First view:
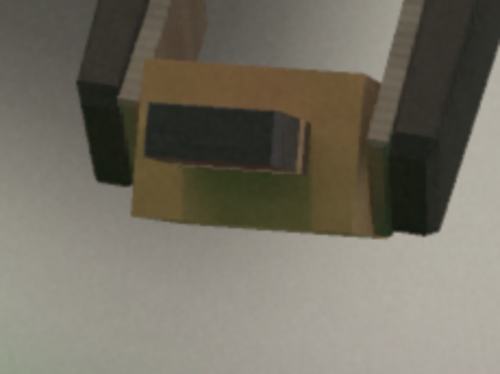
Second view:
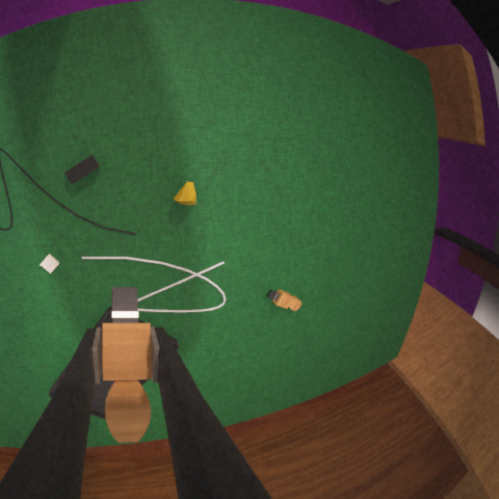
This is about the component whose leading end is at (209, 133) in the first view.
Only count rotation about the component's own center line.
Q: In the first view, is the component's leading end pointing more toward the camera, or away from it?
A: toward
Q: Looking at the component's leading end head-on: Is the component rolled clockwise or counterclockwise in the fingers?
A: counterclockwise
